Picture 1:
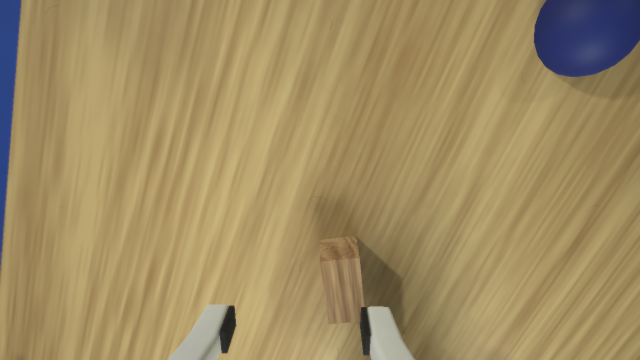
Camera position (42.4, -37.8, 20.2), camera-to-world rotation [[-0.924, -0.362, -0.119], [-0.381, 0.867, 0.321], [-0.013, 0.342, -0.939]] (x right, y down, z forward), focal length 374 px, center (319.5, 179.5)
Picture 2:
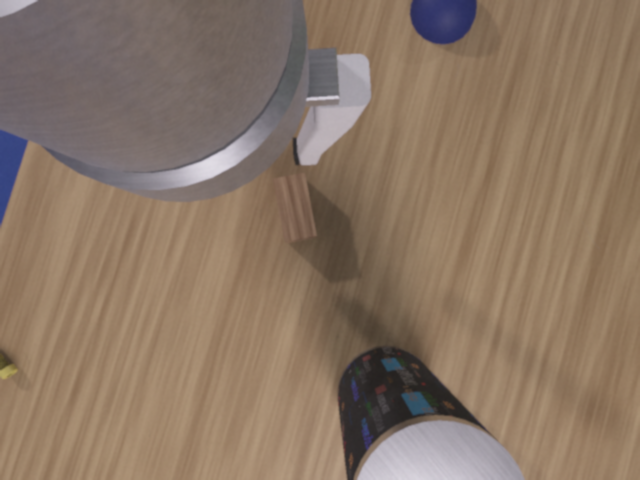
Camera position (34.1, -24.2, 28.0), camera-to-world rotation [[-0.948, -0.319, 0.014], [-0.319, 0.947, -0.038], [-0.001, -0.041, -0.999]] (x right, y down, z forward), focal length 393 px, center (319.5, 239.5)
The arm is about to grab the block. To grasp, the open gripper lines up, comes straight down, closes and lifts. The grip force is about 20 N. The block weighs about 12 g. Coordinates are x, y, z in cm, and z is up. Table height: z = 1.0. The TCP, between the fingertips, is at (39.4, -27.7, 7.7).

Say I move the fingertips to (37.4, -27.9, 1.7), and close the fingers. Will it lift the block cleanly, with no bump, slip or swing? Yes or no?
Yes

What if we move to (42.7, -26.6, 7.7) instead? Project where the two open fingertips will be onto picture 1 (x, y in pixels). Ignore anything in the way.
(150, 309) and (275, 311)
